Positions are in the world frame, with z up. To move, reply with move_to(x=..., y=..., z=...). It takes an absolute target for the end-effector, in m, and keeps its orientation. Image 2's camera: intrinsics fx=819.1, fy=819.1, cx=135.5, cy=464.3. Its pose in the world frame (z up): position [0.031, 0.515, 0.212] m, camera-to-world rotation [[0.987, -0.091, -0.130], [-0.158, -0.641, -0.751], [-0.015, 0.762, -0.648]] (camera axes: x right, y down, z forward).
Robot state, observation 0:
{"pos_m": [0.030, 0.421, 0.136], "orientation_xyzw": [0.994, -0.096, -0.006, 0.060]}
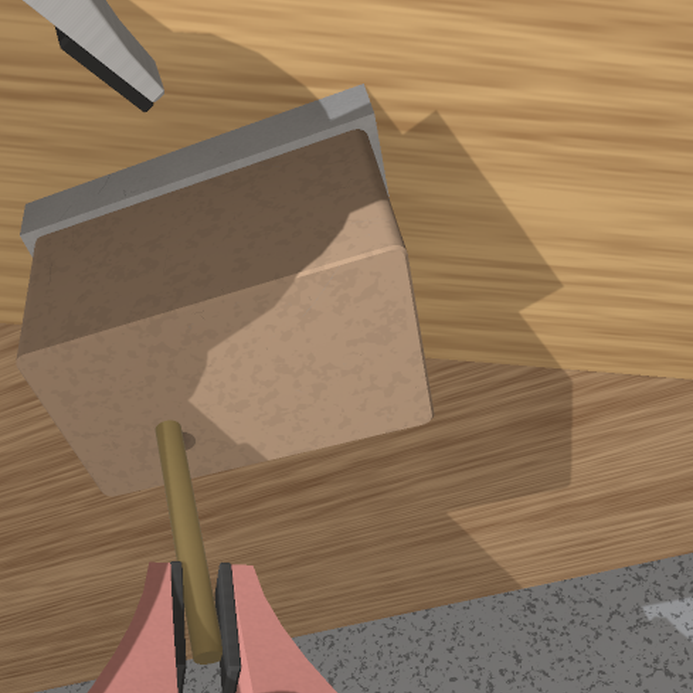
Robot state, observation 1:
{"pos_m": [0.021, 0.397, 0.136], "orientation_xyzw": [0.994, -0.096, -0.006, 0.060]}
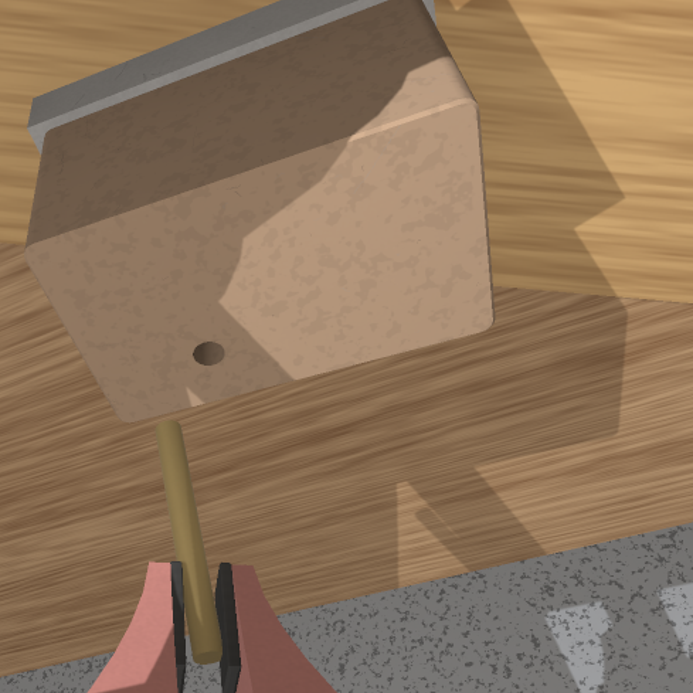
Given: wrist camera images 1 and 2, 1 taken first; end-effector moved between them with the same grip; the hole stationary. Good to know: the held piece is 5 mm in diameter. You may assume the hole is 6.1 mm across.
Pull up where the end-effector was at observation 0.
[0.030, 0.421, 0.136]
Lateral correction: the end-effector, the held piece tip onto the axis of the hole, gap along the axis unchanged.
move_to(x=0.030, y=0.404, z=0.136)
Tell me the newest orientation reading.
[0.994, -0.096, -0.006, 0.060]
